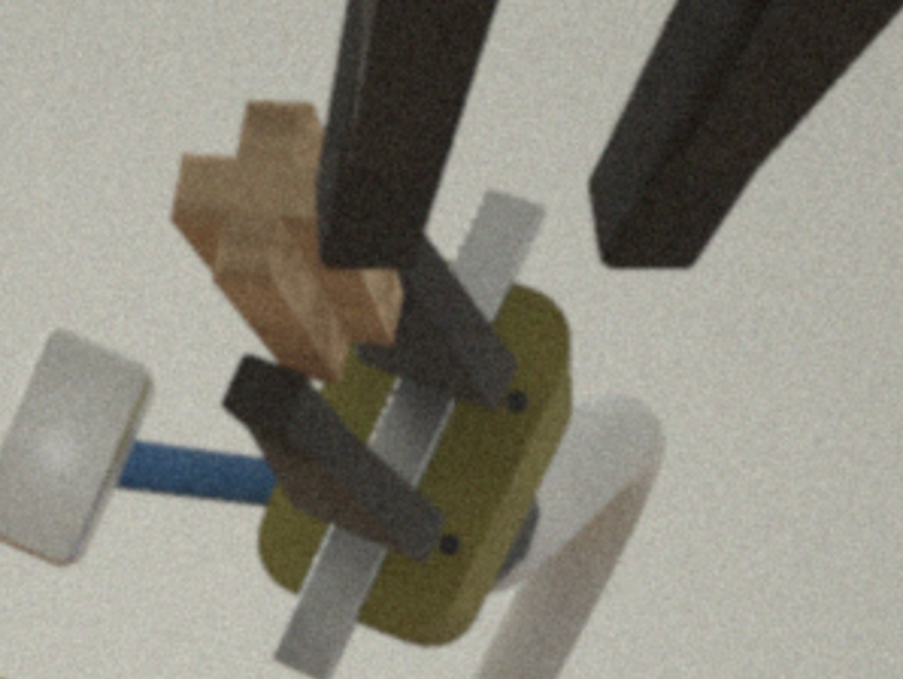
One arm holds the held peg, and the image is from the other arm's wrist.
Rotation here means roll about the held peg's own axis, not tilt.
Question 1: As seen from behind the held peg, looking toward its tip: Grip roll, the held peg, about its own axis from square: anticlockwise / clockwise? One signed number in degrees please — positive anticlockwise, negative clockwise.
-14
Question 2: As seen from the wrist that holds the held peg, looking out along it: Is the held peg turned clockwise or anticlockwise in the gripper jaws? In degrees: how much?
Clockwise, 14°
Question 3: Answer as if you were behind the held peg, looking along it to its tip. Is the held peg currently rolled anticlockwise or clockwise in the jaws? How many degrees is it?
Clockwise, 14°
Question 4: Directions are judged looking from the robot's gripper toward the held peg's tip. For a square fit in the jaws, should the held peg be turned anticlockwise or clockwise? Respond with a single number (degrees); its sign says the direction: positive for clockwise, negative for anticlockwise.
-14
